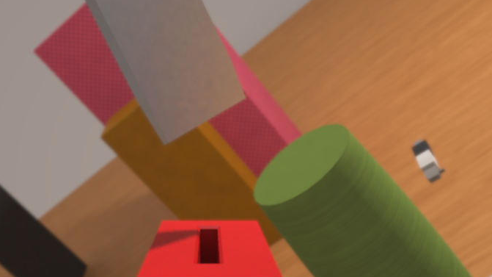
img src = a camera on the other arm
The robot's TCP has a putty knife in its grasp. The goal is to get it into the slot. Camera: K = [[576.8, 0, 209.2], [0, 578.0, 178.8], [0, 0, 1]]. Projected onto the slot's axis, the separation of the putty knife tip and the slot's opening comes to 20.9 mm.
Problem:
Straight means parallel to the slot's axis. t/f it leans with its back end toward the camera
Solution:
true
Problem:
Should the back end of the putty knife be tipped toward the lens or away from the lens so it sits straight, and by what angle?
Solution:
Away from the lens, 2°
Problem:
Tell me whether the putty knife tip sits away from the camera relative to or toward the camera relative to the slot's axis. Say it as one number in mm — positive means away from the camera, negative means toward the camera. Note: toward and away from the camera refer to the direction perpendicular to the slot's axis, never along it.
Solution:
6.7
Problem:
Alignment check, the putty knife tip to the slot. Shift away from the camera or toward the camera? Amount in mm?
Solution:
toward, 6.7 mm
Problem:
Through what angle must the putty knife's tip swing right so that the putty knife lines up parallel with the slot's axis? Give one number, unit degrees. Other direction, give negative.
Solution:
-27
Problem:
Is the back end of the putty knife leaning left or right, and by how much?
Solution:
Left, 27°
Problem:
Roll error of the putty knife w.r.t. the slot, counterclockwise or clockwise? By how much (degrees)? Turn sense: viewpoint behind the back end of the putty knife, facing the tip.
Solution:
clockwise, 36°
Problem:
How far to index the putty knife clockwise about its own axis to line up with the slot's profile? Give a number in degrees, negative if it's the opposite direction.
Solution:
-36
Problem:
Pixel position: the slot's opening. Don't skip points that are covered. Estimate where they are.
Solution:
(208,241)
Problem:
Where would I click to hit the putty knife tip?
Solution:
(208,119)
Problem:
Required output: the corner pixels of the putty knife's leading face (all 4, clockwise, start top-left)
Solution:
(164,145), (242,99), (245,98), (168,143)
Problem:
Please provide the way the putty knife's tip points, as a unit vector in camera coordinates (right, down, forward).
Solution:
[0.45, 0.88, 0.13]
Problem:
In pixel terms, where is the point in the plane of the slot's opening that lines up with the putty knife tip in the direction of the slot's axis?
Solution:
(208,233)
